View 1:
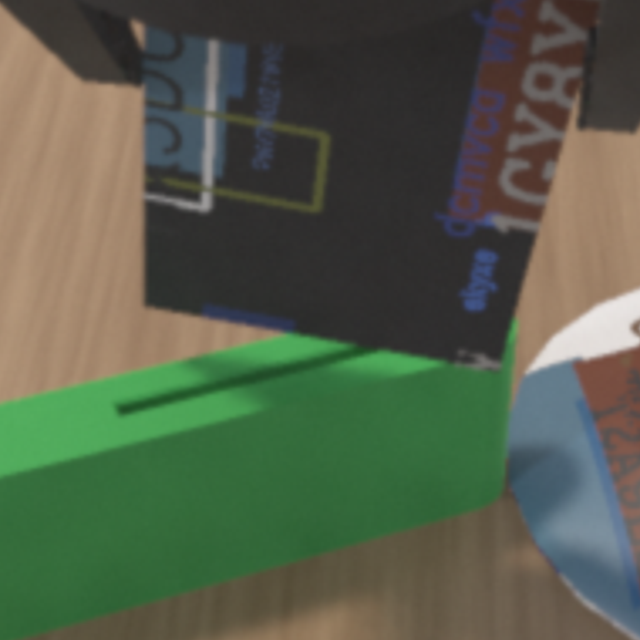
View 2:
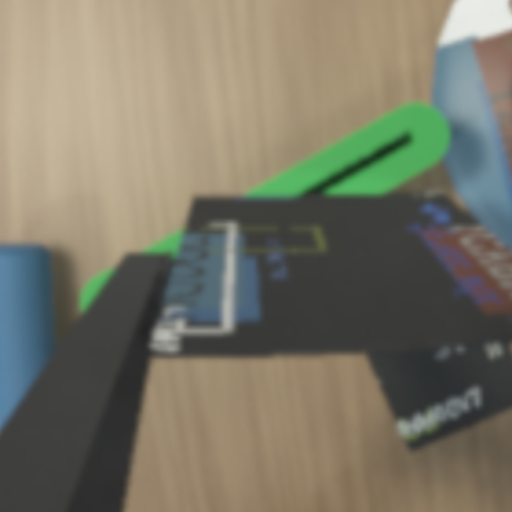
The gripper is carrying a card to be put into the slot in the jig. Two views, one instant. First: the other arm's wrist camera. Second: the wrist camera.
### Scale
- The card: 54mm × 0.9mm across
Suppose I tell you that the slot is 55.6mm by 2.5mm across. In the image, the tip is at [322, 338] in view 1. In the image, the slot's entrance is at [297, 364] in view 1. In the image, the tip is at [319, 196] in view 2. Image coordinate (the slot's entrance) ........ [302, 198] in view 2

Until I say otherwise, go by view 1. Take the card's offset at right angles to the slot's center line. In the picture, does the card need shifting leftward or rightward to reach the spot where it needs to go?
It needs shifting leftward.
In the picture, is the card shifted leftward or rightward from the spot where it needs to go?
It's shifted rightward.
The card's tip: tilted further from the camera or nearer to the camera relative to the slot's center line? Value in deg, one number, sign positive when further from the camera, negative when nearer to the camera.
+12
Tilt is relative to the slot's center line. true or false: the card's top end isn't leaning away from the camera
true
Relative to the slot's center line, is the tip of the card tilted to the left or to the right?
Left
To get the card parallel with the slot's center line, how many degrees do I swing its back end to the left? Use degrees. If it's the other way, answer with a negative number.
+5
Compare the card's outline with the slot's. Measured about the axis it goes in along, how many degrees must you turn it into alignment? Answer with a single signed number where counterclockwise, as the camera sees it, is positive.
+29 degrees
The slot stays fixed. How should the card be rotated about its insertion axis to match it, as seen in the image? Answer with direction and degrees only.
counterclockwise 29 degrees
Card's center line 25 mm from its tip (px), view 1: [337, 230]
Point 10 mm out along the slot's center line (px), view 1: [296, 314]
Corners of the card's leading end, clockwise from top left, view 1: [154, 304], [490, 367], [489, 371], [153, 309]
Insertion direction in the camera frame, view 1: [-0.04, 0.74, 0.67]
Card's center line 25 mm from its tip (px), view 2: [331, 224]
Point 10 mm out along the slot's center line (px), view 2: [300, 199]
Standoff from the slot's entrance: 5.3 mm
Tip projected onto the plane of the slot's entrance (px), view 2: [320, 195]
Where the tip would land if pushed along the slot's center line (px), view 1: [322, 364]
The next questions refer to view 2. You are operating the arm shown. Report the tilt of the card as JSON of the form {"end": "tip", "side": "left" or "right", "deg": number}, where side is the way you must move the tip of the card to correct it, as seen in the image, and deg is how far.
{"end": "tip", "side": "right", "deg": 7}
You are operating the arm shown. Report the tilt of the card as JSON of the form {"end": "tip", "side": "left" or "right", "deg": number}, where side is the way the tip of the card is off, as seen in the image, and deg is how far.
{"end": "tip", "side": "left", "deg": 7}
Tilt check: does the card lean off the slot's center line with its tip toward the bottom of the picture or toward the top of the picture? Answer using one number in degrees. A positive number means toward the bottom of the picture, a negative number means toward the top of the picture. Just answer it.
-10
